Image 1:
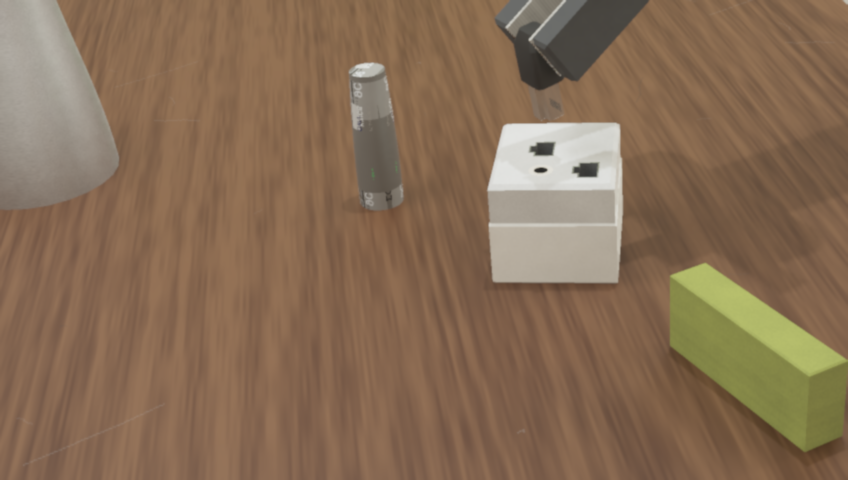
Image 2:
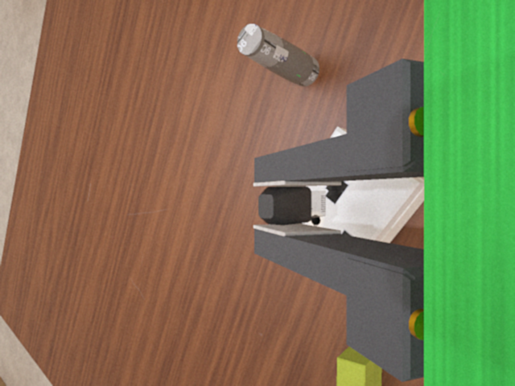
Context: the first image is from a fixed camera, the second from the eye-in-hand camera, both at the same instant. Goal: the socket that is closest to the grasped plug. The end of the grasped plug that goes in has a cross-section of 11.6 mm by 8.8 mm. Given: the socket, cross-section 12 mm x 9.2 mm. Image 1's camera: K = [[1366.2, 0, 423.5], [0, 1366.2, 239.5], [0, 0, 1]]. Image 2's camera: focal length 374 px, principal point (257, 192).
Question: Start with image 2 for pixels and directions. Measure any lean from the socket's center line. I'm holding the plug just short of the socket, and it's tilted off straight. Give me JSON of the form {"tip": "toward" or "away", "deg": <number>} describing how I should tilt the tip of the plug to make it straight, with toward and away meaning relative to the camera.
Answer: {"tip": "away", "deg": 9}
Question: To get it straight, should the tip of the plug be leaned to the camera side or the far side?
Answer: Lean it 9° to the far side.
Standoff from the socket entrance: 18 mm
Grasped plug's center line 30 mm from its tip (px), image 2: (277, 205)
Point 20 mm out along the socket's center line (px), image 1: (542, 103)
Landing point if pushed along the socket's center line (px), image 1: (551, 154)
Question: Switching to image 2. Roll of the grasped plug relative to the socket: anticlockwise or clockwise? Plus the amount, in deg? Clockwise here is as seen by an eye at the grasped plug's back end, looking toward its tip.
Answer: Anticlockwise, 37 degrees
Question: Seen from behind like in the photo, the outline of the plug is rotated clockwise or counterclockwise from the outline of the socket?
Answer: counterclockwise
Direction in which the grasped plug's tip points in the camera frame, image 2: [0.69, -0.01, 0.72]
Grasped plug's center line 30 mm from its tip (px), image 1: (535, 45)
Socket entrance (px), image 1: (544, 148)
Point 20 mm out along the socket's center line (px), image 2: (319, 190)
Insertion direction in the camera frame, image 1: [0.09, 0.87, 0.49]
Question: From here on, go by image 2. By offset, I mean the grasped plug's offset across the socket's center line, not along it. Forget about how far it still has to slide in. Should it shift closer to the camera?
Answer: Yes
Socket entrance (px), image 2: (336, 190)
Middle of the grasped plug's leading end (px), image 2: (320, 203)
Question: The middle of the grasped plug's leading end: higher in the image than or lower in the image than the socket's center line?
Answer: Lower
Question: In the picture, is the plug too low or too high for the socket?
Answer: It's too low in the picture.
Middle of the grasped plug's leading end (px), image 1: (549, 113)
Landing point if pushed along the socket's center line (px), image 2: (335, 202)
